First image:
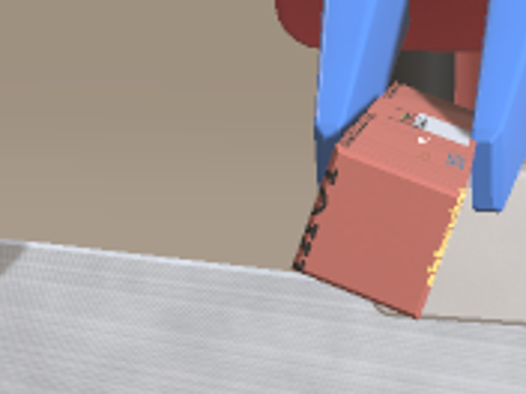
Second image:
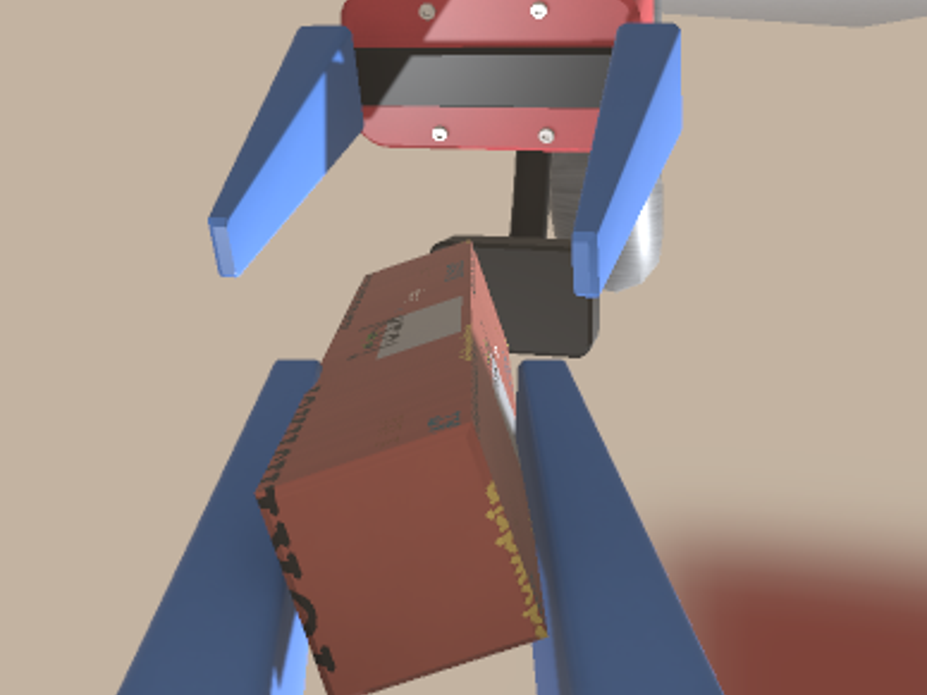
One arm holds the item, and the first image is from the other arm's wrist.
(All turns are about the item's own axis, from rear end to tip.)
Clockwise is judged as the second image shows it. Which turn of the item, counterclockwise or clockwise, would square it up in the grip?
Clockwise
